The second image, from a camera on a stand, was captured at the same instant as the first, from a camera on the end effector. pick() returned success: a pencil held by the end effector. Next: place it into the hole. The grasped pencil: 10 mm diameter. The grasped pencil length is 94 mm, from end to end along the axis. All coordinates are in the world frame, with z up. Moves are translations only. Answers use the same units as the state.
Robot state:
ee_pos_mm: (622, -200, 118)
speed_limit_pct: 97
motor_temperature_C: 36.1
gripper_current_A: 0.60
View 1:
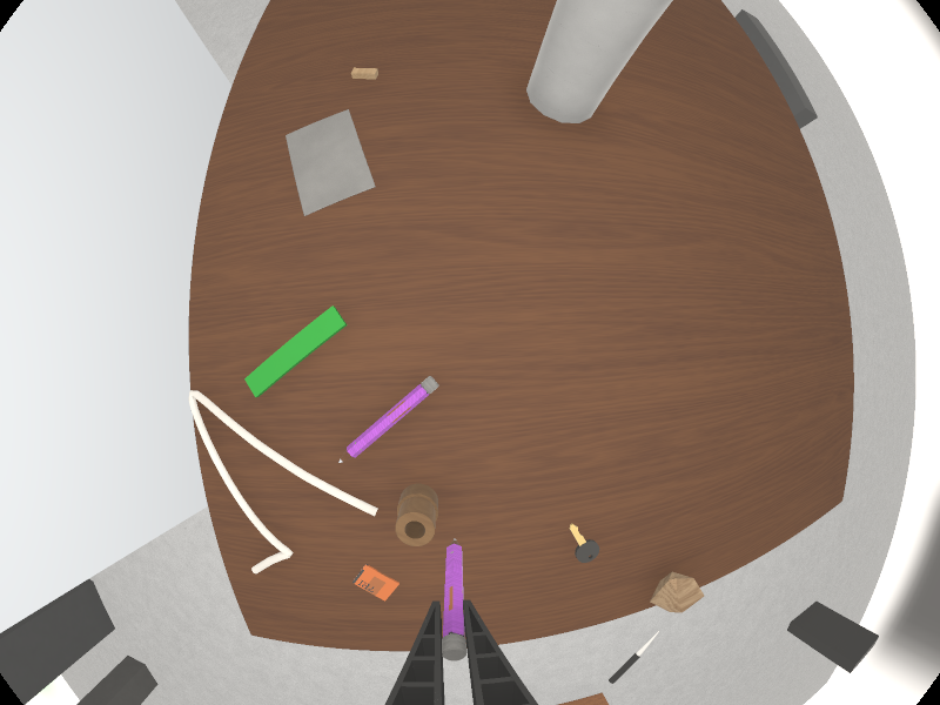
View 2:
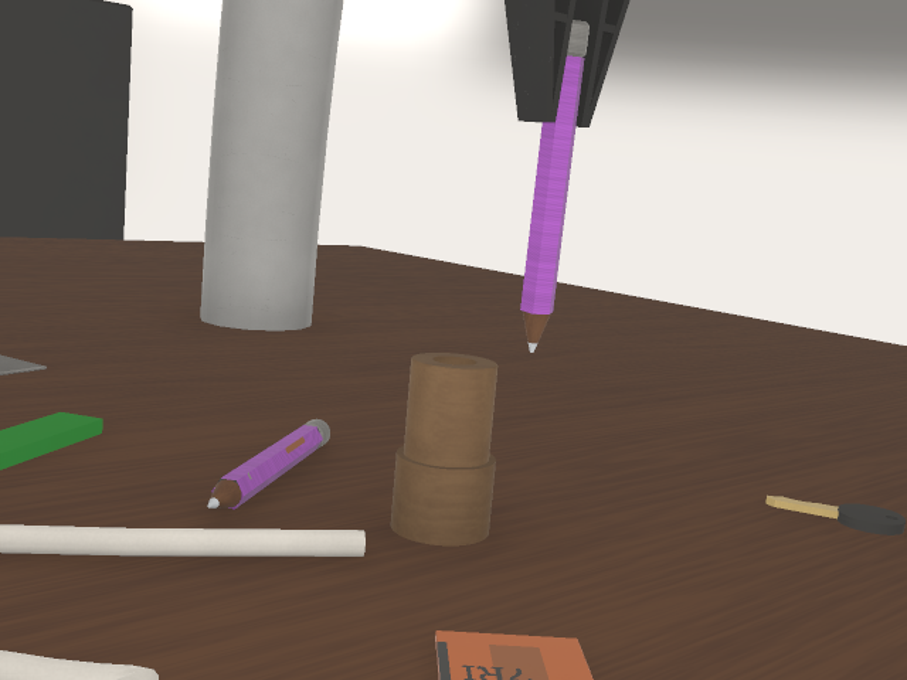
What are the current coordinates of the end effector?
(622, -200, 118)
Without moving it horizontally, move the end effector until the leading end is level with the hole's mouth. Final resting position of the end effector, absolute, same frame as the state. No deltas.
(622, -200, 116)
